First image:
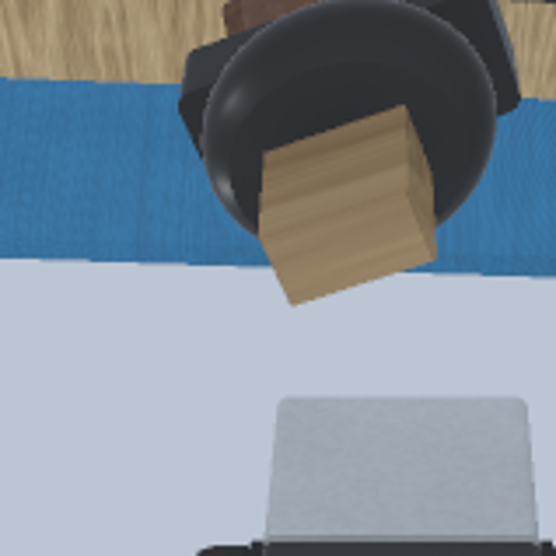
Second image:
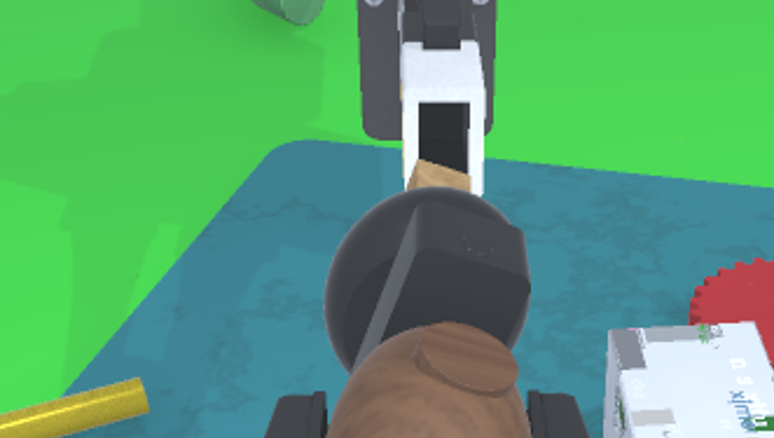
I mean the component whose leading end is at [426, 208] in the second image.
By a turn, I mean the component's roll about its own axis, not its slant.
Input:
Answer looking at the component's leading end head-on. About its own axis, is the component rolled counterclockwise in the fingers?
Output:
yes

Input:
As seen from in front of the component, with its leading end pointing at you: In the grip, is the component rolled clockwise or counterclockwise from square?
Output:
counterclockwise

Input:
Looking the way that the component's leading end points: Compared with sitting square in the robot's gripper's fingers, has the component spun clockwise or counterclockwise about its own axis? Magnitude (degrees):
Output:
clockwise, 20 degrees
